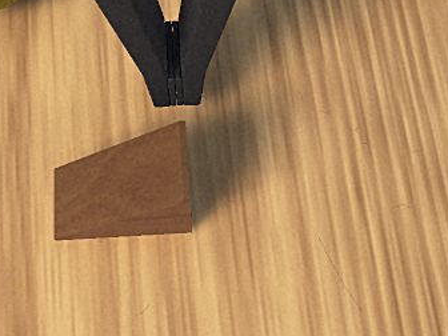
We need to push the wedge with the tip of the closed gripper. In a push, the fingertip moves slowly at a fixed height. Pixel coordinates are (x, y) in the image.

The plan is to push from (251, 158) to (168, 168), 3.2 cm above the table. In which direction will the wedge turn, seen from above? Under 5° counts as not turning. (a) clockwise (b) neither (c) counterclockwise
b

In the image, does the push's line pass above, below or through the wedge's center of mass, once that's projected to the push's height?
Through it

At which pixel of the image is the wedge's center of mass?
(138, 189)

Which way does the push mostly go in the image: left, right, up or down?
left
